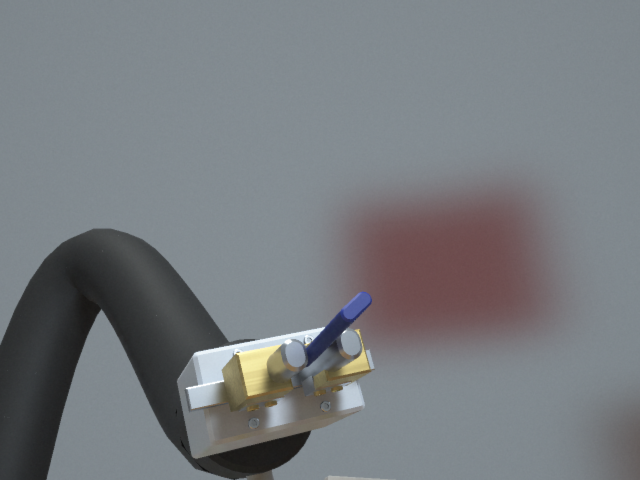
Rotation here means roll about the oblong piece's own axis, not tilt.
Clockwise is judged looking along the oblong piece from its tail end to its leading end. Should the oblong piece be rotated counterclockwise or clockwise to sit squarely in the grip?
counterclockwise
